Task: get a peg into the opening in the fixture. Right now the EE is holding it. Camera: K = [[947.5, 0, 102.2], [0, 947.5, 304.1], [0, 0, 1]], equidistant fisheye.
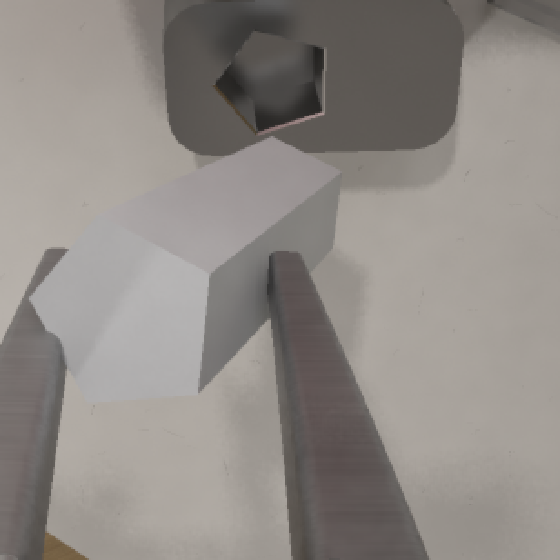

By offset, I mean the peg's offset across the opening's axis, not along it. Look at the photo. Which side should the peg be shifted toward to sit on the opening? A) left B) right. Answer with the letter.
B

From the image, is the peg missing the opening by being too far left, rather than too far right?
Yes

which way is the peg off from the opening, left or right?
left

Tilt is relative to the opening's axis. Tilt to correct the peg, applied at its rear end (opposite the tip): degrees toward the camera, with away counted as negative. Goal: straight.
-26°

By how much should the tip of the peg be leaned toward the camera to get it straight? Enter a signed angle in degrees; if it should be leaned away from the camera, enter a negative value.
26°

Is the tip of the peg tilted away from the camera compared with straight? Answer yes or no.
yes

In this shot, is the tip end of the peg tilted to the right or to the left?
It's tilted to the right.

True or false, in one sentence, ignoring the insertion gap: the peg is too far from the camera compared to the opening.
True, it is too far from the camera.

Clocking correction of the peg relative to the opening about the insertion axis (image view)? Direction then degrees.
CCW 4 deg

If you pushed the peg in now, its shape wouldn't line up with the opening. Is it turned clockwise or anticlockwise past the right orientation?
It's turned clockwise past it.
